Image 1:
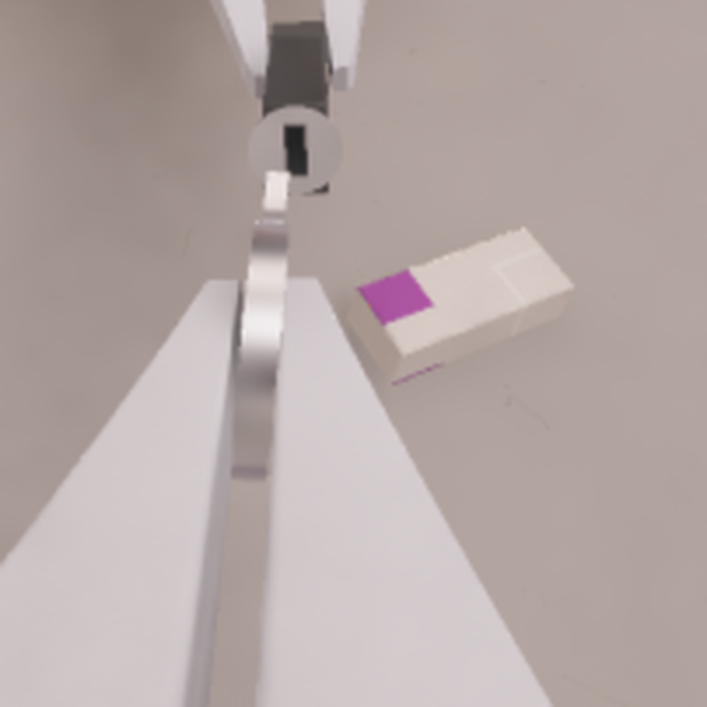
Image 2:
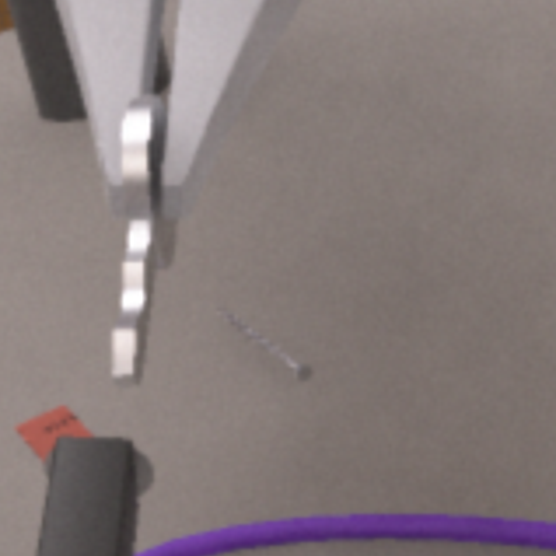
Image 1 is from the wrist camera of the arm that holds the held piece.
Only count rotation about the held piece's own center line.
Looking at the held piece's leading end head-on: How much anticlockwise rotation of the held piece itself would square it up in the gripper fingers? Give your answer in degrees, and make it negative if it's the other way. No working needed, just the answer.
-6
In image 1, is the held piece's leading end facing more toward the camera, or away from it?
Away
